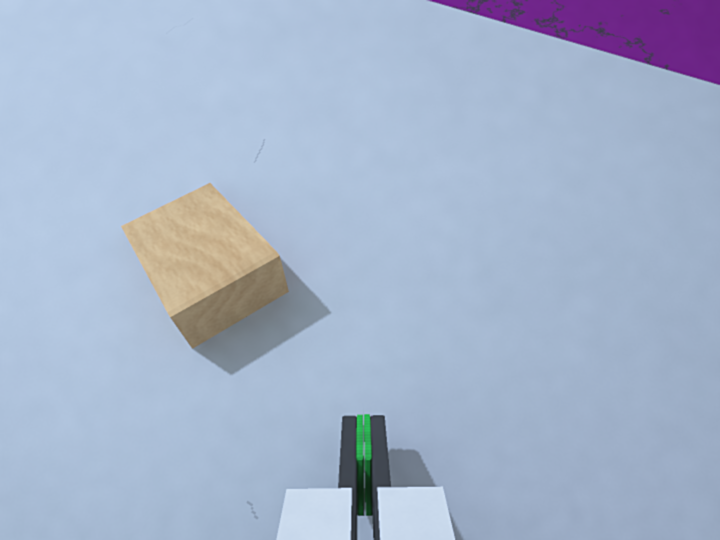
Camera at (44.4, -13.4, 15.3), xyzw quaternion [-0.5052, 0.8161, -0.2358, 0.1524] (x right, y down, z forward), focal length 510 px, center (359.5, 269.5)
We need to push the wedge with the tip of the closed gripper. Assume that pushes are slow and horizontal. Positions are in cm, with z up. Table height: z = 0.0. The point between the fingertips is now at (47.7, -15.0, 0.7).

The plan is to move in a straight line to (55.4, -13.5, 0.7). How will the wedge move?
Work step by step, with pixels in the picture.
The push goes from (363, 440) to (225, 256).
In the picture, it goes mostly up.
The center of mass is at (206, 262).
The push's line passes right of the center of mass.
Pushing up, right of the center of mass, turns it counterclockwise.
Answer: It slides, and turns counterclockwise by about 15° (seen from above).

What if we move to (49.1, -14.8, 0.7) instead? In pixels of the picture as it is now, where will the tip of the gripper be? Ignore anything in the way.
(337, 401)

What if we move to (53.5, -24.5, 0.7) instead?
(523, 185)

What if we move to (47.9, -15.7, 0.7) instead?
(384, 422)

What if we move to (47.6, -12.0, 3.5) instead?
(246, 477)
